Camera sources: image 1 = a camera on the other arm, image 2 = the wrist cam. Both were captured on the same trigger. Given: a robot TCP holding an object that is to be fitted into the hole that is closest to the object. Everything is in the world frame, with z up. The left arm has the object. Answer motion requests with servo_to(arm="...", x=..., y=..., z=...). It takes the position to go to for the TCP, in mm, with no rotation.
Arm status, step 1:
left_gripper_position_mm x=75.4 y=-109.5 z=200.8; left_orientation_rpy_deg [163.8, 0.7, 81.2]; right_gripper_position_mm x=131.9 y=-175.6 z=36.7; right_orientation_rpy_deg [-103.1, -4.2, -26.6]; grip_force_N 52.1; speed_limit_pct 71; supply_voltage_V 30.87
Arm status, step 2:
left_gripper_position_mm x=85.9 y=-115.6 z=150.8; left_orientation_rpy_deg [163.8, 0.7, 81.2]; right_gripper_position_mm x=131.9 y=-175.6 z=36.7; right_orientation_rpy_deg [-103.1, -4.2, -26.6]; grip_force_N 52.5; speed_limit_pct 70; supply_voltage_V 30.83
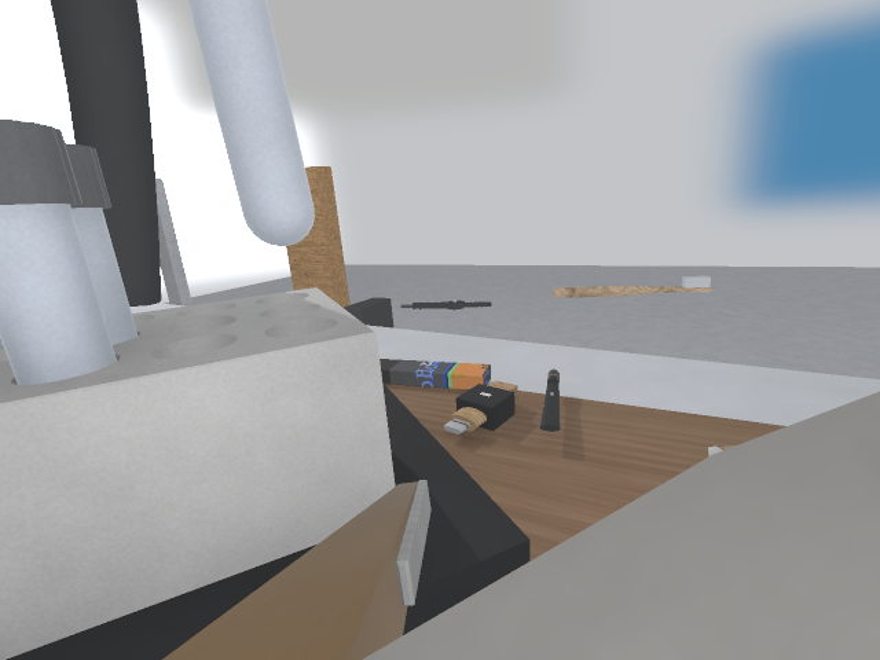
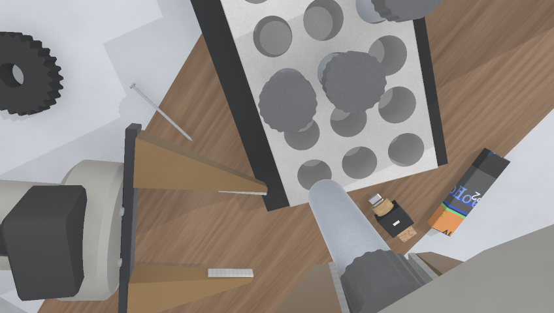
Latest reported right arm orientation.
[-103.1, -4.2, -26.6]
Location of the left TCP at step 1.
x=75.4 y=-109.5 z=200.8
